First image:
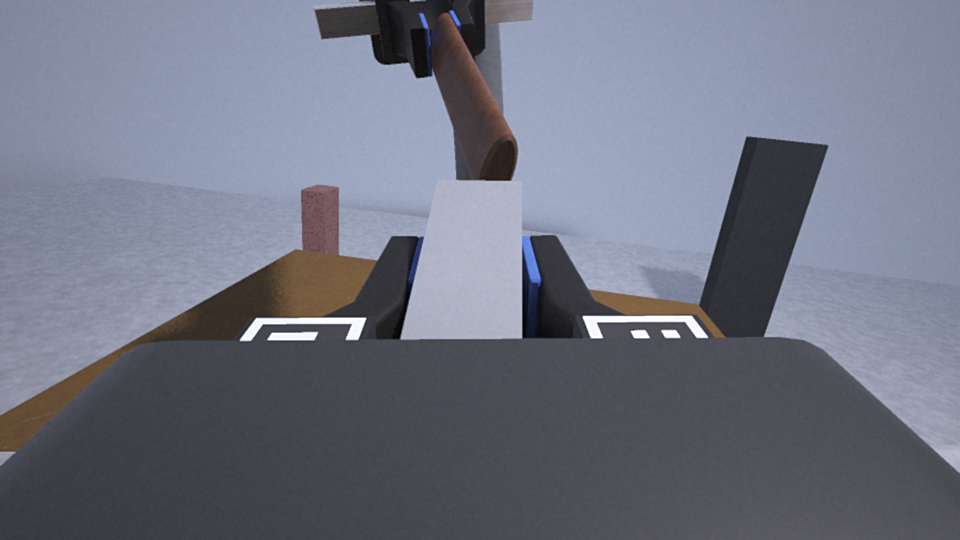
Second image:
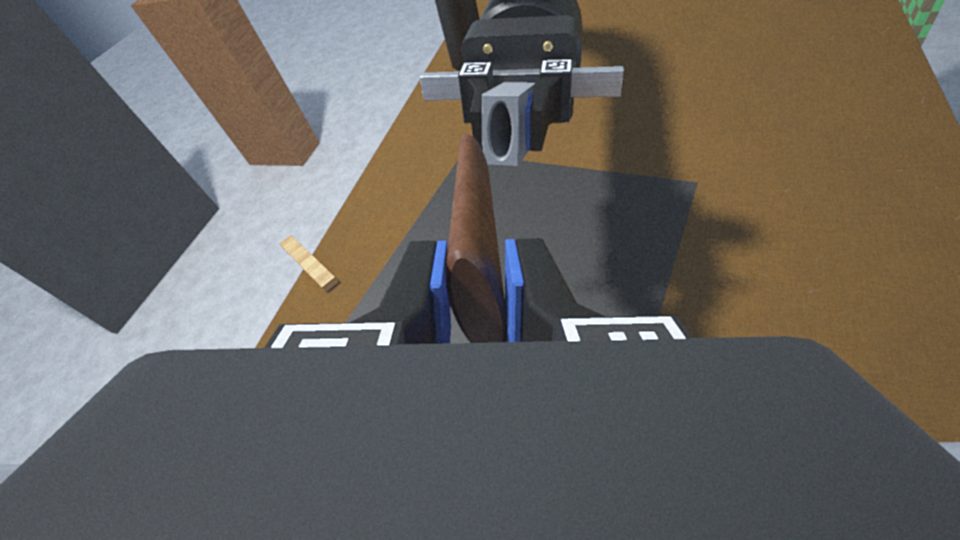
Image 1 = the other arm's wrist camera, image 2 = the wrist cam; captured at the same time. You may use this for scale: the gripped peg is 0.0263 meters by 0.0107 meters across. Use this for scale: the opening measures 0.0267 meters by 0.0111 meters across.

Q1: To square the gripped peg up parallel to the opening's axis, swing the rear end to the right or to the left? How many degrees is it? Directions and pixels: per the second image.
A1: 15.7° left
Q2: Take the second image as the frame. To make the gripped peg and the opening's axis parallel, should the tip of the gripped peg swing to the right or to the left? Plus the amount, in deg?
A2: 15.7° right
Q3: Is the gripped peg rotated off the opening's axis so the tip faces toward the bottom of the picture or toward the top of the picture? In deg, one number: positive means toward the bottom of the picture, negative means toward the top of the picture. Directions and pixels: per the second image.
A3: +1.3
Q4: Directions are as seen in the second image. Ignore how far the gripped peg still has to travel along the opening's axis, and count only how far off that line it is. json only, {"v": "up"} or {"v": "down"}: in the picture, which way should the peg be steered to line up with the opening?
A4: {"v": "up"}
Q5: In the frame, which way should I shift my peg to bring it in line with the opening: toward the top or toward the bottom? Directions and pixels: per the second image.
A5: top
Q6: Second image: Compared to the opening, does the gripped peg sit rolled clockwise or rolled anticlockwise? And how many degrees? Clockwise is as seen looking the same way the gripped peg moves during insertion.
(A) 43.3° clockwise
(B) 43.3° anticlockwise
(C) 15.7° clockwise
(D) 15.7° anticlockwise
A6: D
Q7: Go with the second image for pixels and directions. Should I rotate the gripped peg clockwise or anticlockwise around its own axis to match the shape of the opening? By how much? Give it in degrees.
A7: 15.7° clockwise
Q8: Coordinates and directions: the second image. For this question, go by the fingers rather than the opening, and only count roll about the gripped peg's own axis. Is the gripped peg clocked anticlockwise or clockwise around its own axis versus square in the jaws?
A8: anticlockwise
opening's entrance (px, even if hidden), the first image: [481, 240]
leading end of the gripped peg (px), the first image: [498, 175]
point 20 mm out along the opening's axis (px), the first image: [485, 191]
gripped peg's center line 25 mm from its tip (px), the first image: [480, 135]
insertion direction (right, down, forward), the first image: [-0.07, 0.69, -0.72]
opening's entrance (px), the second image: [500, 131]
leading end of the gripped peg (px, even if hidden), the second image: [474, 164]
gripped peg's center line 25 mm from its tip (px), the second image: [474, 180]
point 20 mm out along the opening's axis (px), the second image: [490, 140]
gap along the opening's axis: 37.5 mm
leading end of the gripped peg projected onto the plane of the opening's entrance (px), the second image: [494, 143]
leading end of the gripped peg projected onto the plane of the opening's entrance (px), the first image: [492, 259]
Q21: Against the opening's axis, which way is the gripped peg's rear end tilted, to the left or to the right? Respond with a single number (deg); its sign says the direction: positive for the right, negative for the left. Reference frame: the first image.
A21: -15.8
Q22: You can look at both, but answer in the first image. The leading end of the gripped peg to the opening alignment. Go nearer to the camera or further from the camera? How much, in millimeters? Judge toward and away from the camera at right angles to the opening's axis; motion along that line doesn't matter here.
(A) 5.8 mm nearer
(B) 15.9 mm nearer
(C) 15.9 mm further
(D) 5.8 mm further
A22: A
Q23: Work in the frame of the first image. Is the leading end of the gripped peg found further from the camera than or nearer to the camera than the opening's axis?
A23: further
